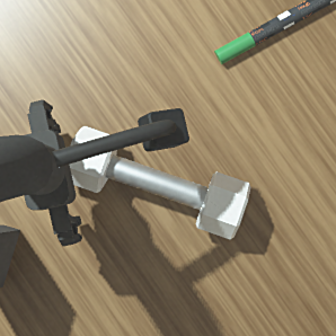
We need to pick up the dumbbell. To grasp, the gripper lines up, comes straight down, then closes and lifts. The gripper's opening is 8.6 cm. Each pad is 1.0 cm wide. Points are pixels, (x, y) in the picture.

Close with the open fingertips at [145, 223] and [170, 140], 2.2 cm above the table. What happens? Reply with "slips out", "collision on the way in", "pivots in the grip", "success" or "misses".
success
